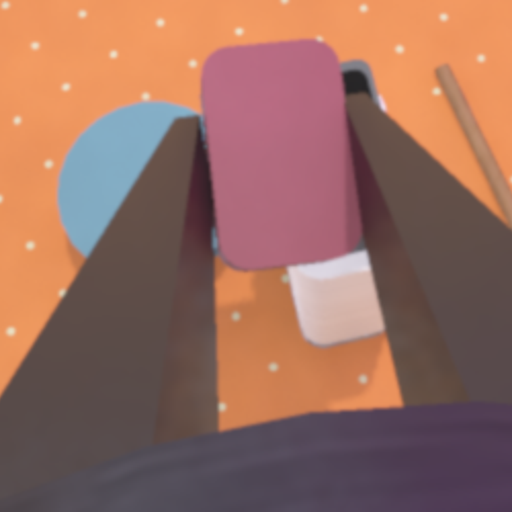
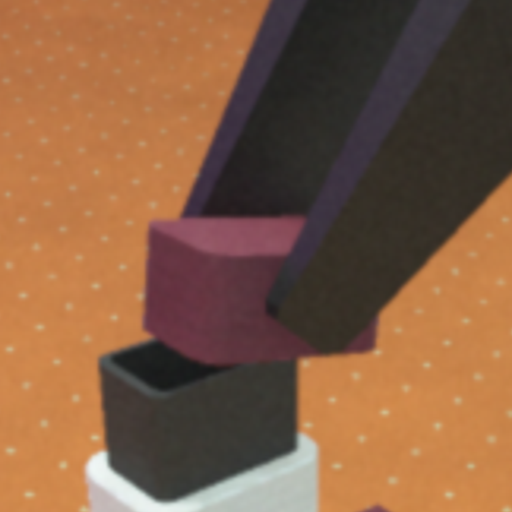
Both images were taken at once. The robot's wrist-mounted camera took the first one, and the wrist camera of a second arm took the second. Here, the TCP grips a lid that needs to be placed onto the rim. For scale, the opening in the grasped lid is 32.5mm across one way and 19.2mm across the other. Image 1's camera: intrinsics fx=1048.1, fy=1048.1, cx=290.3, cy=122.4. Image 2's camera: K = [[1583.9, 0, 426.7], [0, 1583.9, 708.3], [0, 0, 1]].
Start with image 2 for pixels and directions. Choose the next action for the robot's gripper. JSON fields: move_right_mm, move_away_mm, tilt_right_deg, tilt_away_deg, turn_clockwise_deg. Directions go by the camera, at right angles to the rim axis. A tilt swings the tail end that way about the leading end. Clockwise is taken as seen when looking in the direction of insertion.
{"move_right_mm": -10.4, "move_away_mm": 8.5, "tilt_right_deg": -6, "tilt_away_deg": -11, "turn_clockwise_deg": -5}

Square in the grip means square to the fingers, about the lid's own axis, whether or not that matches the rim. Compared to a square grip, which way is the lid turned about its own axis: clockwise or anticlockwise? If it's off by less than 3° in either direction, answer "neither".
neither
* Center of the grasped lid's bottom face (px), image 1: (272, 164)
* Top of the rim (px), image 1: (339, 144)
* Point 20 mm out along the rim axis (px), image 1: (341, 105)
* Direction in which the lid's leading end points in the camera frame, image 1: [-0.10, 0.17, 0.98]
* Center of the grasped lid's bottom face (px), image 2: (260, 338)
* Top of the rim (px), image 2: (199, 351)
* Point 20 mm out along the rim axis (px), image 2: (194, 240)
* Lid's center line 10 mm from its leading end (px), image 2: (266, 278)
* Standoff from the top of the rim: 0.67 cm
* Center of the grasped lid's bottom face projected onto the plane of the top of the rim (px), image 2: (261, 375)
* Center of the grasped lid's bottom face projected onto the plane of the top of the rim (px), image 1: (274, 176)

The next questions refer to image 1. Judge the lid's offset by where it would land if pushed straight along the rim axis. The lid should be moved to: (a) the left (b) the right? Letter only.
b

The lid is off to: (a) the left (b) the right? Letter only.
a
